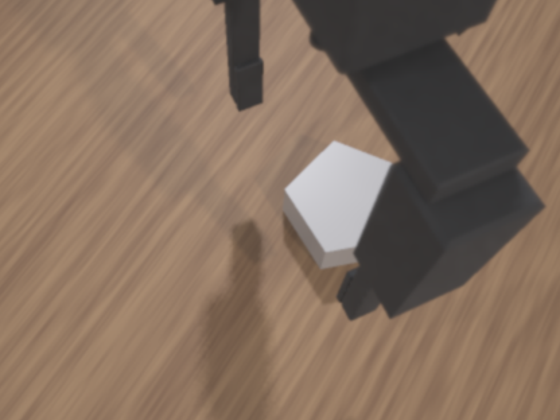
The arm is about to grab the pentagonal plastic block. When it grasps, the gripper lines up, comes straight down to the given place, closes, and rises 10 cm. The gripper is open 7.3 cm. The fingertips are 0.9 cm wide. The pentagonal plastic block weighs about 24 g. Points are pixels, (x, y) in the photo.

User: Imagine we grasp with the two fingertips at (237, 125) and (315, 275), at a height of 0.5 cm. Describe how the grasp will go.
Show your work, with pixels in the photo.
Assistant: Way in: clear.
The fingers overlap it by 1.3 cm from their tips.
They only catch its edge, so the first finger pushes it aside.
Answer: A finger catches its edge, and pushes it aside.
